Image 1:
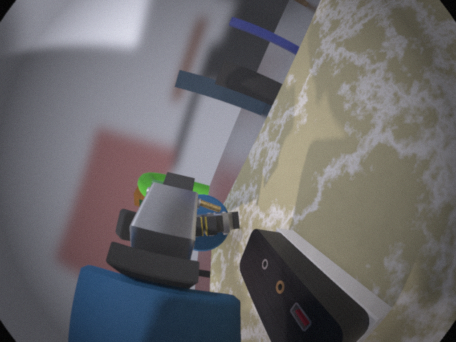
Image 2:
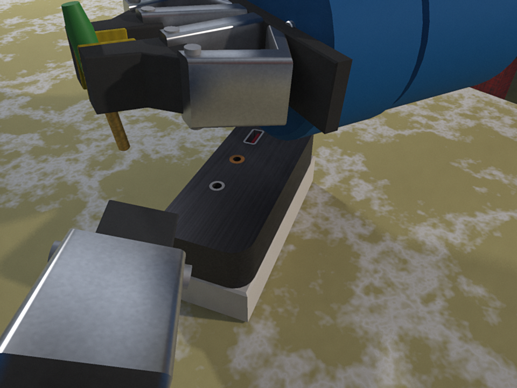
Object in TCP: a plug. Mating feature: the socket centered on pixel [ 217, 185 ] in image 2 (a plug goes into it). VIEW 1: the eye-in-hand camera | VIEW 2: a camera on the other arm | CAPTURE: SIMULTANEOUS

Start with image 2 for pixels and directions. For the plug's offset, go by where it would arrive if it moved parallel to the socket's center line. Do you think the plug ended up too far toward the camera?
Yes
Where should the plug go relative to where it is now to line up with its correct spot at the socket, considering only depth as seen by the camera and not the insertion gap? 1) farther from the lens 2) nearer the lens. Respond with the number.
1
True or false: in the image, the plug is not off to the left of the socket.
False
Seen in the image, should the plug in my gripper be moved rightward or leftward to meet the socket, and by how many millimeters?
Rightward, 32.0 mm
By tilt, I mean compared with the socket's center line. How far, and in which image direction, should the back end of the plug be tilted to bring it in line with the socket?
6° to the right
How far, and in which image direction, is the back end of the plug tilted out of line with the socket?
6° to the left
